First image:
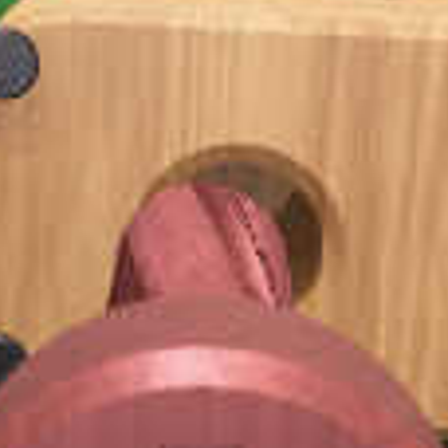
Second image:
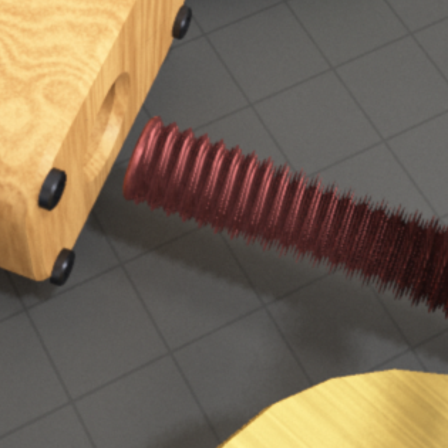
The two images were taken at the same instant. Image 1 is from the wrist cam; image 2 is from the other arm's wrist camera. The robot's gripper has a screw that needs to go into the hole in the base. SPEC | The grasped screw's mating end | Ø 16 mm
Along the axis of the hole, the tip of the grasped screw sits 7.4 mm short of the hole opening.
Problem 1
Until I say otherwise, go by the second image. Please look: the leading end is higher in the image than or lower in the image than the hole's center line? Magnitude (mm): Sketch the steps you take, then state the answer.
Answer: Leading end at (138,157), hole at (107,127)
Gap along the axis ≈ 7.4 mm
Pushed straight in, it lands at (99,143)
Its miss has a component of 17.9 px toward the bottom of the picture
Scale that way ≈ 5.74 px/mm
Offset = 17.9 / 5.74 = 3.1 mm
=> Lower, 3.1 mm
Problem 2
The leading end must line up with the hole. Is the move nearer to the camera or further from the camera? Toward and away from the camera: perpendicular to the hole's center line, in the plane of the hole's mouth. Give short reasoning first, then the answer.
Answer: Leading end at (138,157), hole at (107,127)
Gap along the axis ≈ 7.4 mm
Pushed straight in, it lands at (99,143)
Its miss has a component of 1.9 px nearer to the camera
Scale that way ≈ 1.27 px/mm
Offset = 1.9 / 1.27 = 1.5 mm
=> Further
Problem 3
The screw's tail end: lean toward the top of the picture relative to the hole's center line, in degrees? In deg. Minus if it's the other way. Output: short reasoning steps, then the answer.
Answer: Leading end at (138,157)
50 mm back along its center line: (417,258)
If it were straight, that would be at (418,256)
The difference has a component of 2.1 px toward the bottom of the picture
At about 6.02 px/mm, that's 2.1 / 6.02 = 0.3 mm
Its tail end leans asin(0.3 / 50) = 0° that way
=> 0
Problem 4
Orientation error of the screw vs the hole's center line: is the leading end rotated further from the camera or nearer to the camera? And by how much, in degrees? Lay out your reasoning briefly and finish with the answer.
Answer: If it were straight, the screw would be seen about 79° from end-on
It's seen about 80° from end-on
Its tail end leans 80 - 79 = 1° further from the camera, so its leading end points nearer to the camera
=> Nearer, 1°
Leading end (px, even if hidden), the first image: (200,265)
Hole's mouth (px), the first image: (236,252)
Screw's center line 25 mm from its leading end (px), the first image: (200,323)
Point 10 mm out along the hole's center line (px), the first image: (238,270)
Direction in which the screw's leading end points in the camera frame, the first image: [0.00, -0.28, 0.96]
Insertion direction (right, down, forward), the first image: [0.00, -0.26, 0.96]
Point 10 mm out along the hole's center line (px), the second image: (160,145)
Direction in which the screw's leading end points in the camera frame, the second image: [-0.93, -0.33, 0.15]
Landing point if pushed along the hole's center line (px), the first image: (200,251)
